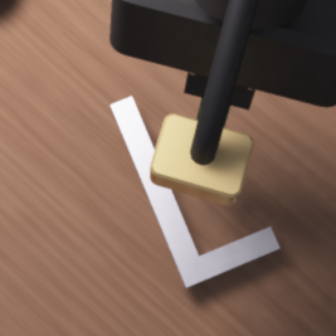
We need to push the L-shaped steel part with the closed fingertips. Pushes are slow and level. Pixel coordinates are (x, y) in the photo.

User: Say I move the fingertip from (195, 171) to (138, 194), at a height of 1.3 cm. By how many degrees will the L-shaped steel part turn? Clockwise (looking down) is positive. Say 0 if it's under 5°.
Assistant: -25
